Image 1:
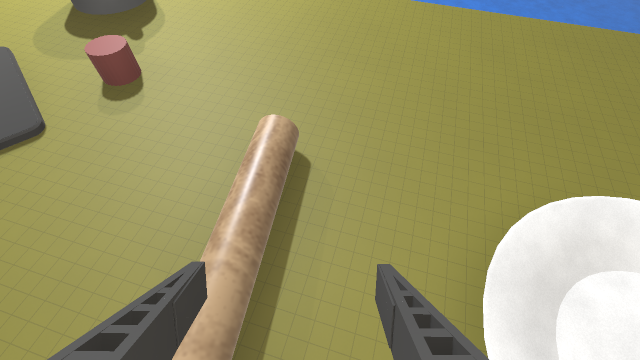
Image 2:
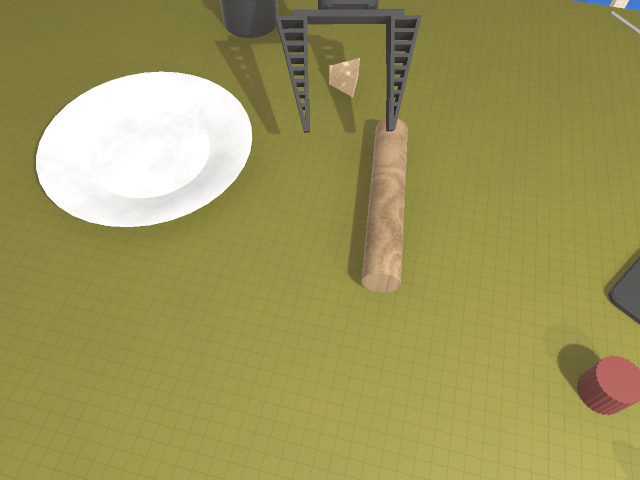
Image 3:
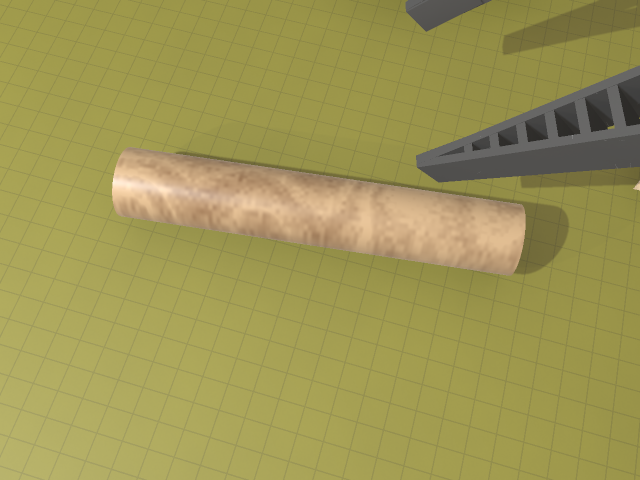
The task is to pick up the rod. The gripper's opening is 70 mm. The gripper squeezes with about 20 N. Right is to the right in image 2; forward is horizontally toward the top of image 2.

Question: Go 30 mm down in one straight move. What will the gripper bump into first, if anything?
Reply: The rod
